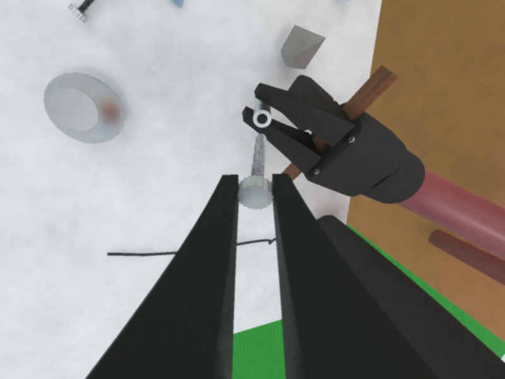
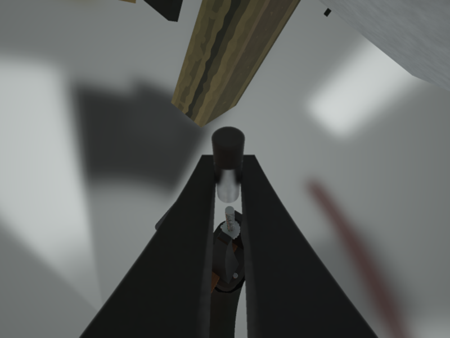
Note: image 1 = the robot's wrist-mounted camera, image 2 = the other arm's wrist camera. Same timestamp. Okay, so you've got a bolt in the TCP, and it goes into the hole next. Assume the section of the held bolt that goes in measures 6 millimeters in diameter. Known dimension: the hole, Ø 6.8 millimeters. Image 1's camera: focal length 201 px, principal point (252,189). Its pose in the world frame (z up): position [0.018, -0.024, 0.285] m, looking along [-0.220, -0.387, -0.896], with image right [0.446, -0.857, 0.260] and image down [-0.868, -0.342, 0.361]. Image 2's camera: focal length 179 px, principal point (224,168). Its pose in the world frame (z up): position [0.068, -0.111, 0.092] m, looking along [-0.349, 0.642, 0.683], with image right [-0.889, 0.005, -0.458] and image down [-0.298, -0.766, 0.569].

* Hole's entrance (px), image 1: (262,119)
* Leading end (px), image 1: (261,138)
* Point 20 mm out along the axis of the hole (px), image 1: (261,135)
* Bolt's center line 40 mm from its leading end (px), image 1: (255,191)
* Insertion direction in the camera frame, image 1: [0.04, -0.70, 0.71]
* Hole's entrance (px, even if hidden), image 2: (228,193)
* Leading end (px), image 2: (229,210)
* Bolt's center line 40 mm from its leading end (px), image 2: (231,228)
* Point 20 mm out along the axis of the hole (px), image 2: (228,208)
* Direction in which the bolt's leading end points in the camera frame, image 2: [-0.05, -0.56, -0.83]
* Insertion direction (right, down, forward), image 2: [-0.01, -0.59, -0.81]
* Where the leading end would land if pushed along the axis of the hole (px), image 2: (229,193)
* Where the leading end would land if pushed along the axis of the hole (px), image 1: (261,120)
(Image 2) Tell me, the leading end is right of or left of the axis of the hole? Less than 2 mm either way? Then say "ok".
ok
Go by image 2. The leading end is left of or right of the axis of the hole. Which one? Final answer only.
Right
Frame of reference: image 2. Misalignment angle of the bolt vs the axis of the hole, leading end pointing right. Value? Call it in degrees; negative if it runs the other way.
-2
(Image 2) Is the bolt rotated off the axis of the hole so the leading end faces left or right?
Left
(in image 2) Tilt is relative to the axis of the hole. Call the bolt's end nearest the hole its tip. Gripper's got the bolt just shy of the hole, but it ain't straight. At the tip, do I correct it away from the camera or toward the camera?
Away
